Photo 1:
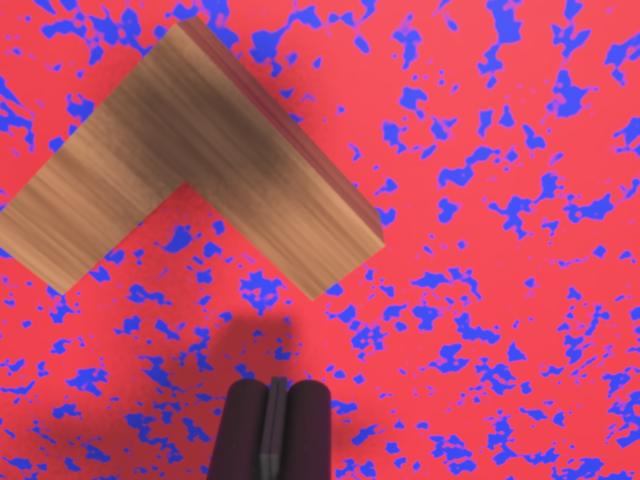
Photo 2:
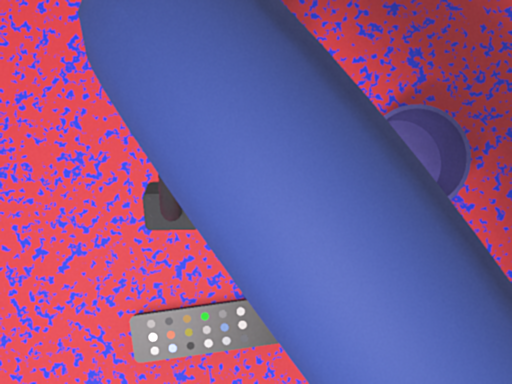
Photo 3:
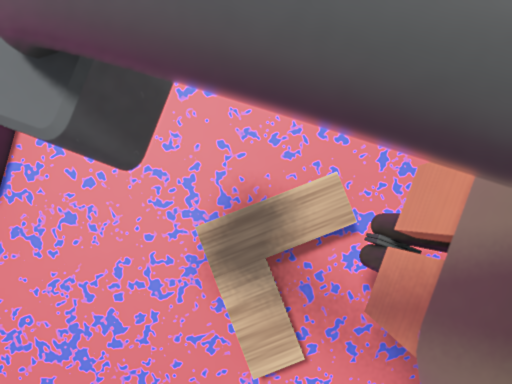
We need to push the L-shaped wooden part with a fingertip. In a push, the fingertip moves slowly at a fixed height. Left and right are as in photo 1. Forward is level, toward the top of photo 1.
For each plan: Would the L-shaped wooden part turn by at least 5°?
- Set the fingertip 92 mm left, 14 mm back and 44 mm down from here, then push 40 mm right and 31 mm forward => No
